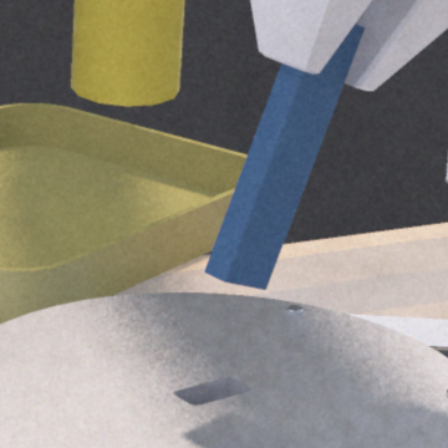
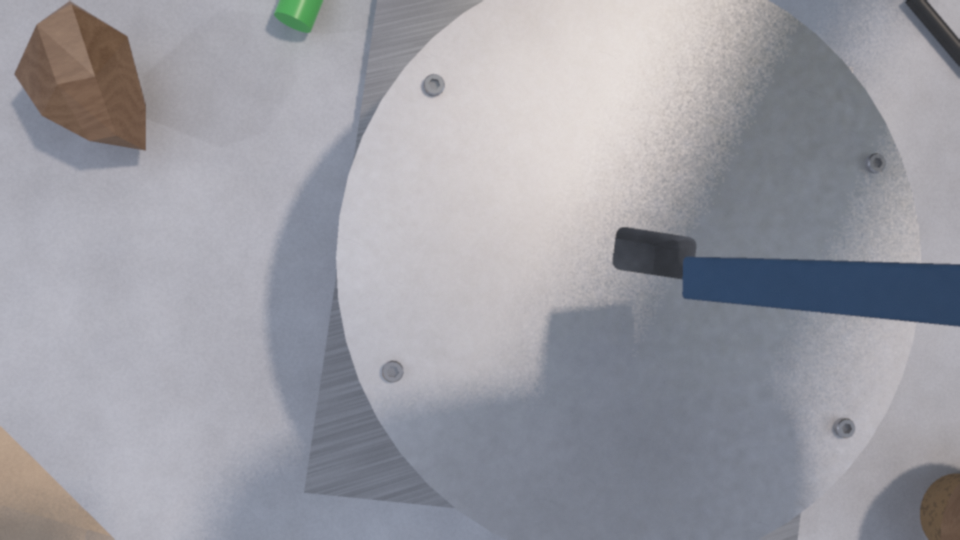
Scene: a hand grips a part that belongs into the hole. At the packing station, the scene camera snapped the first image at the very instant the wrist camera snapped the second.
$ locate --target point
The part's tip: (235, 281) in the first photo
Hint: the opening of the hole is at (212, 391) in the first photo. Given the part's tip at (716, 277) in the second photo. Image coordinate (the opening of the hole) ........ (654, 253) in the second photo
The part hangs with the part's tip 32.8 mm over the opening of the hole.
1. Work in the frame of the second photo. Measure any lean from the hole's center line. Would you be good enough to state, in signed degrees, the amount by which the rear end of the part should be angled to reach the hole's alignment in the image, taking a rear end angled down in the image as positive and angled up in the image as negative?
-5°
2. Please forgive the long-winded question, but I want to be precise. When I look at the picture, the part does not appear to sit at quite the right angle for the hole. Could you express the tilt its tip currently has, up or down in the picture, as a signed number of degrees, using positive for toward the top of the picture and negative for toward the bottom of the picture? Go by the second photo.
+5°
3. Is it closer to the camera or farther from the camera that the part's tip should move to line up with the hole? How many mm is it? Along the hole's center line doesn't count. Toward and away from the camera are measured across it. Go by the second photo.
1 mm farther
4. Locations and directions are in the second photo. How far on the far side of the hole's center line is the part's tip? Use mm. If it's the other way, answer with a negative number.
-1
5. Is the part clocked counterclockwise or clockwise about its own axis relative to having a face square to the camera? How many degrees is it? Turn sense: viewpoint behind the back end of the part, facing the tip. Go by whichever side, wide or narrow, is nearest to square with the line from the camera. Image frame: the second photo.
3 deg counterclockwise
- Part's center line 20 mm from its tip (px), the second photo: (811, 283)
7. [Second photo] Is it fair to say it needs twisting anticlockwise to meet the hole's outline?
No
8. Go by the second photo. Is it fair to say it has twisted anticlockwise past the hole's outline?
Yes
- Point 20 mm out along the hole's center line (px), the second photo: (691, 248)
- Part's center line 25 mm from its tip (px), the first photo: (270, 187)
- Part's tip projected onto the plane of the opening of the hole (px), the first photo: (228, 399)
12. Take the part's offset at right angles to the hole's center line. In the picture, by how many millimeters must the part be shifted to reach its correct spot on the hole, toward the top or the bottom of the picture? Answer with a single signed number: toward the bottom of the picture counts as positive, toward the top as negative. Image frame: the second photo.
-6 mm
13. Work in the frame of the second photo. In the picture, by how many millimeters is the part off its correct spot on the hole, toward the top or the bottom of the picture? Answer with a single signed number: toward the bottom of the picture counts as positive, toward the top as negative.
+6 mm
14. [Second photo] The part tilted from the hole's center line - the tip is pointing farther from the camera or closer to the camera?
Closer
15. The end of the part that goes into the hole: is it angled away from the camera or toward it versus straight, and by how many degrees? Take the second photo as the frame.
Toward the camera, 21°
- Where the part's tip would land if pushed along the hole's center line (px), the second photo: (652, 279)
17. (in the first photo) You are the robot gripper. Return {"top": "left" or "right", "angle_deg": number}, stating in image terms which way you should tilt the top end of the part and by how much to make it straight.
{"top": "left", "angle_deg": 17}
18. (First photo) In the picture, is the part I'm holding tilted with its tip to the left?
Yes
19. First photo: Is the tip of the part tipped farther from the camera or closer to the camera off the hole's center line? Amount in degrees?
14 deg closer
